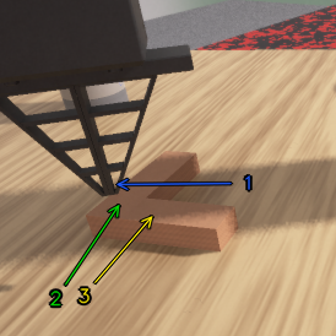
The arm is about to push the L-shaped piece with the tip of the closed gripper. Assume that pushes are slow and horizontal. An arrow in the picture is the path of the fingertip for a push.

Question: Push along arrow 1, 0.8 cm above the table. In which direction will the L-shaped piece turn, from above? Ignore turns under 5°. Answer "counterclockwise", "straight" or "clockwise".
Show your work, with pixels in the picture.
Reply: The push goes from (230, 183) to (117, 184).
In the picture, it goes mostly left.
The center of mass is at (161, 203).
The push's line passes above the center of mass.
Pushing left, above the center of mass, turns it counterclockwise.
Answer: counterclockwise
